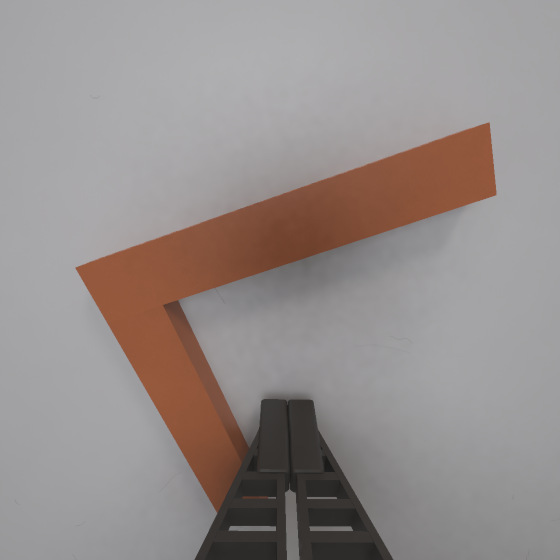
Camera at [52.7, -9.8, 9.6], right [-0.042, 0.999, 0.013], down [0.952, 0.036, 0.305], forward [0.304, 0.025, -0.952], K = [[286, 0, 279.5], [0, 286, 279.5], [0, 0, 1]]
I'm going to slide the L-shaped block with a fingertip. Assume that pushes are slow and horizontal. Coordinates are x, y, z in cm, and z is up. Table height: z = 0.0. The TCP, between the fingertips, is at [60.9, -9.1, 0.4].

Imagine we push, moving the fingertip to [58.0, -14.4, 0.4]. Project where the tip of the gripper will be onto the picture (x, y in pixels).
[140, 339]

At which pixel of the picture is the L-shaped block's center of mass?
[240, 325]

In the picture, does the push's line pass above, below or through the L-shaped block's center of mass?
Below it

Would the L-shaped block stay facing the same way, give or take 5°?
No.

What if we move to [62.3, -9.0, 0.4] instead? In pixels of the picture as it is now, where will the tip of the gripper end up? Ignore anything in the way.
[286, 436]

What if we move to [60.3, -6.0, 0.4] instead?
[367, 397]

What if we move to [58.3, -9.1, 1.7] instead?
[292, 372]

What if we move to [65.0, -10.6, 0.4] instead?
[246, 484]
